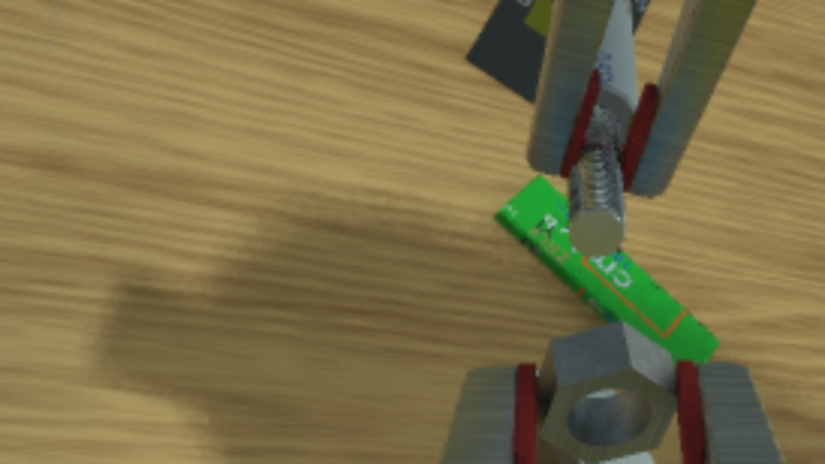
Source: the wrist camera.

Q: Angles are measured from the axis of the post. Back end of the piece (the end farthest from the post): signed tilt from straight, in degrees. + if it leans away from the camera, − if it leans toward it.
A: 9°
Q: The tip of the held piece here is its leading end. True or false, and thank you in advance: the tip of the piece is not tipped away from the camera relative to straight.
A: True
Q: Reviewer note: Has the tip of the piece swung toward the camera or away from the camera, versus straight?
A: The tip has swung 9° toward the camera.
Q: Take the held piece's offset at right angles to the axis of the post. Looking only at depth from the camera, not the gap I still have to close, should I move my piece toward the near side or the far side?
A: Toward the far side.
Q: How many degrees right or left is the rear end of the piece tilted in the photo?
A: 7° right.
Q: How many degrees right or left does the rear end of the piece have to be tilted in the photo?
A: 7° left.
